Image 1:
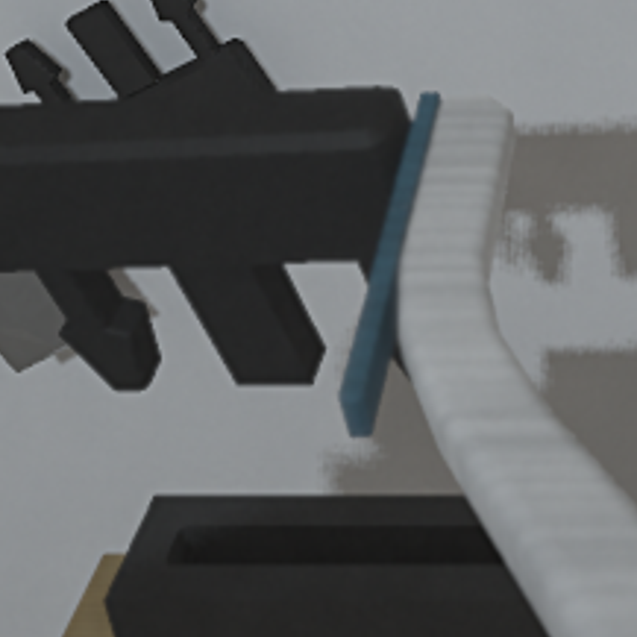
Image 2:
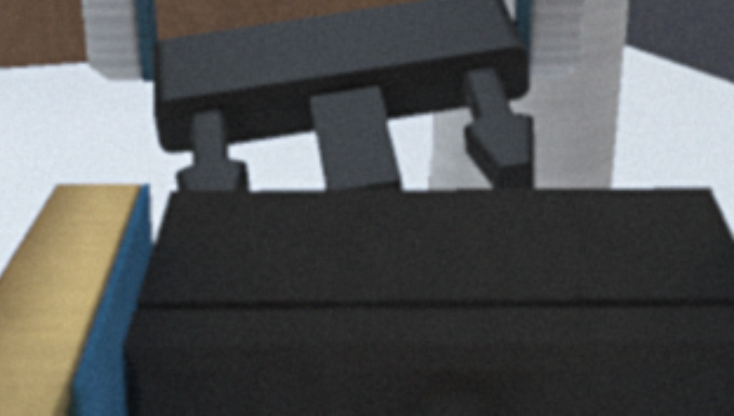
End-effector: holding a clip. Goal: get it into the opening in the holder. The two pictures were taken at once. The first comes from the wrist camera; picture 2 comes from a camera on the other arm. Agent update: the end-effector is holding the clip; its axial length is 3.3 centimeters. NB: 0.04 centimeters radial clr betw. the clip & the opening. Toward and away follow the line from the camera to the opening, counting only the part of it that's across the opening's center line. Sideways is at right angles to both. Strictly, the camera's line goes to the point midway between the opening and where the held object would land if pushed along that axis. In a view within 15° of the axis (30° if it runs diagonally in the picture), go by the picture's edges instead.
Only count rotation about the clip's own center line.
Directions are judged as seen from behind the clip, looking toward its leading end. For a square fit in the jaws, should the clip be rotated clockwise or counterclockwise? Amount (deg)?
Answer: 4.9 degrees counterclockwise
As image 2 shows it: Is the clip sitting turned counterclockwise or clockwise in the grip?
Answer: Counterclockwise
